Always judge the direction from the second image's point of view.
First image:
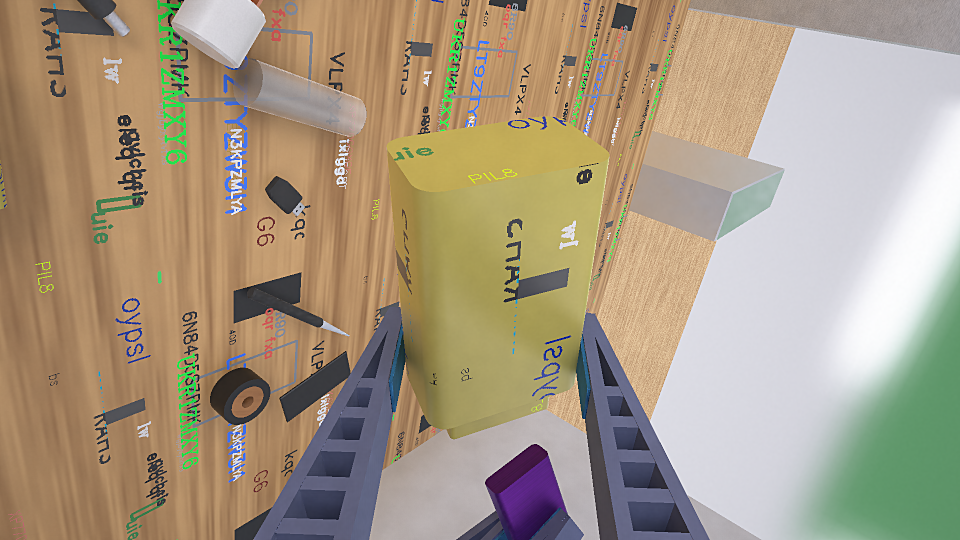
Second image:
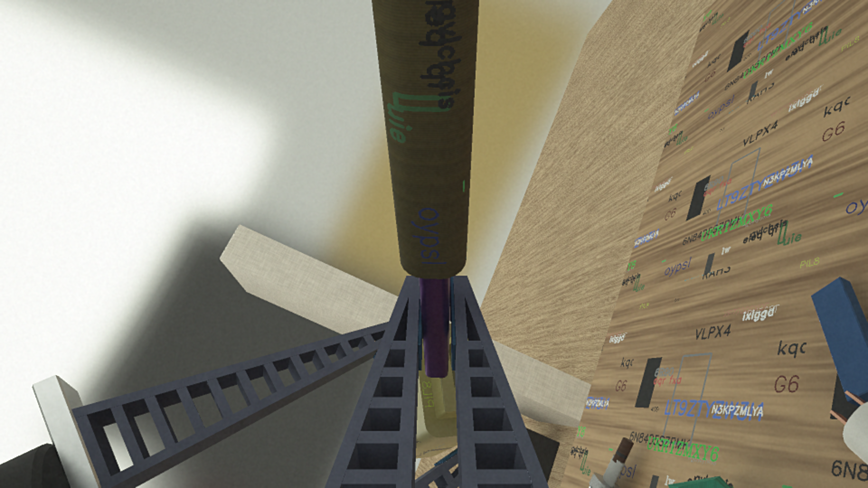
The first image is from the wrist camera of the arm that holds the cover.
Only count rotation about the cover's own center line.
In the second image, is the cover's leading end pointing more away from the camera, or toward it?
Toward
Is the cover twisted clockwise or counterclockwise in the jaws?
Clockwise
